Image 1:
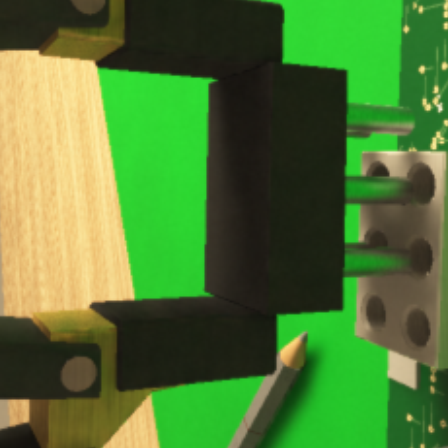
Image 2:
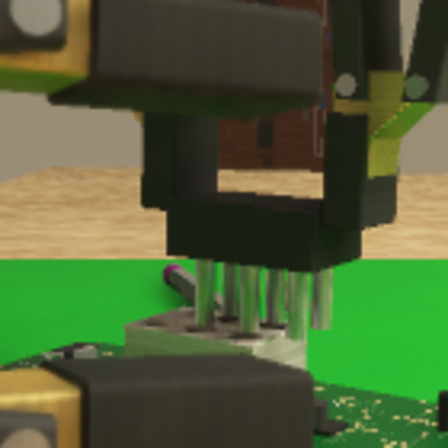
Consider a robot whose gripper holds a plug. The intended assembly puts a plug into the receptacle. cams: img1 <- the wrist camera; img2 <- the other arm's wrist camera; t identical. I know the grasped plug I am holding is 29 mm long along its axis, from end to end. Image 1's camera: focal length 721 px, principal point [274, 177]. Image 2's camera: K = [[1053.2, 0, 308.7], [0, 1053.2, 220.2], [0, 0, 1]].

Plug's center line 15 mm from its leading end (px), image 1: [311, 189]
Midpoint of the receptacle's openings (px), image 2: [215, 324]
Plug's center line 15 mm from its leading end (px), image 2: [264, 261]
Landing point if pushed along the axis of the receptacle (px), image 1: [386, 190]
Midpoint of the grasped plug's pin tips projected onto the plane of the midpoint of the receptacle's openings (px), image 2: [262, 327]
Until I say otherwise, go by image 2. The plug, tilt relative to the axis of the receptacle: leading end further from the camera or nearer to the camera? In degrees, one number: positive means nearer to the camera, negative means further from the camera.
+1
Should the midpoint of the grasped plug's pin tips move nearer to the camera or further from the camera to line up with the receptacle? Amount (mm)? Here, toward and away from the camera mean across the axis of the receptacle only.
Further, 3.1 mm
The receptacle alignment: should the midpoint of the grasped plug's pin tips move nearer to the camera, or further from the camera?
Further
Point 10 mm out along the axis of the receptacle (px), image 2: [216, 281]
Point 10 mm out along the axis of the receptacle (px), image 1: [347, 254]
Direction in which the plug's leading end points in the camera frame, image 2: [-0.04, 0.99, 0.12]
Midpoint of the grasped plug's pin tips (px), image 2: [262, 325]
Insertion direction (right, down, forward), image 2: [-0.02, 0.99, 0.14]
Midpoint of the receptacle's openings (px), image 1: [395, 252]
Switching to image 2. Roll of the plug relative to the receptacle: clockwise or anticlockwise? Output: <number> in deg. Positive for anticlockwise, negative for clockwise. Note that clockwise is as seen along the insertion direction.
+2
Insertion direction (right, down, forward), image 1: [0.88, 0.02, 0.47]
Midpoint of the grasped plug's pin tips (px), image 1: [384, 190]
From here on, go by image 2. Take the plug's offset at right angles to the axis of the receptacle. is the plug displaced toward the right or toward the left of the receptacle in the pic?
toward the right
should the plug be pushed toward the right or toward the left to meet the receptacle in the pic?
toward the left
